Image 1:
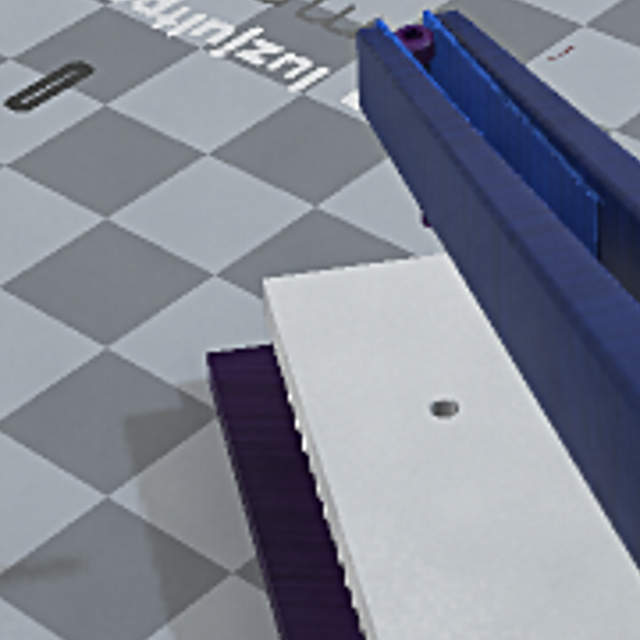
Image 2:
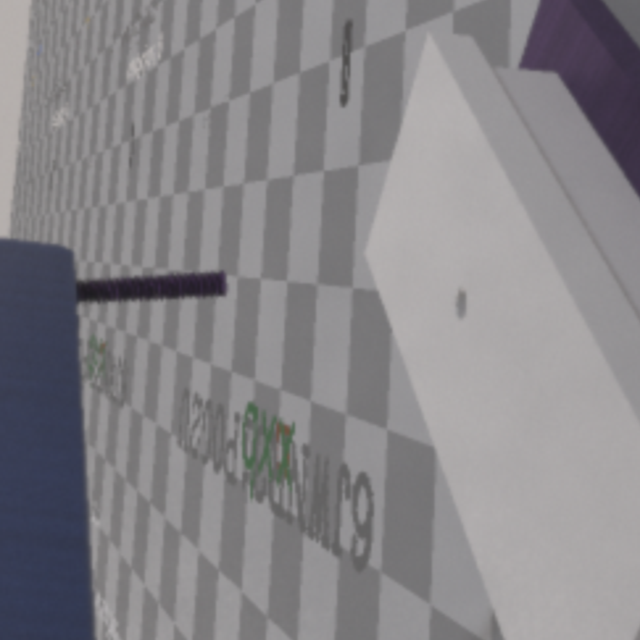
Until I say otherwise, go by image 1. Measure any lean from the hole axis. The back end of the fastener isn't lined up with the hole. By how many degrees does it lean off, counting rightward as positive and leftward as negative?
-6°
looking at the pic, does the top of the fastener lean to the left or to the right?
left
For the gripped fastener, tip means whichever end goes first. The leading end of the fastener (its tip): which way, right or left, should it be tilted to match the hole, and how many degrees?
Left, 6°
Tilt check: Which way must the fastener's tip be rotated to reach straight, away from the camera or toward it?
The tip must be rotated 4° toward the camera.
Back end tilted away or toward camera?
toward
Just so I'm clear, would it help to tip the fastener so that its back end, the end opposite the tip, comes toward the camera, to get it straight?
No
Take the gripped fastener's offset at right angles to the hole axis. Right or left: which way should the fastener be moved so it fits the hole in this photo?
right
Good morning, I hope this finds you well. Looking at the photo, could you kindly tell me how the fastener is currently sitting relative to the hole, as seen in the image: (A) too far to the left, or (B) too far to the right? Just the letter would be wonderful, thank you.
A
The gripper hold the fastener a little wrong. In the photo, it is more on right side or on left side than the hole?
Left side
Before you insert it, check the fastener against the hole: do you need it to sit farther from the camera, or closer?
Closer
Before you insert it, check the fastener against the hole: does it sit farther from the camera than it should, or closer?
Farther
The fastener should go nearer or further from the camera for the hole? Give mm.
Nearer, 1 mm.
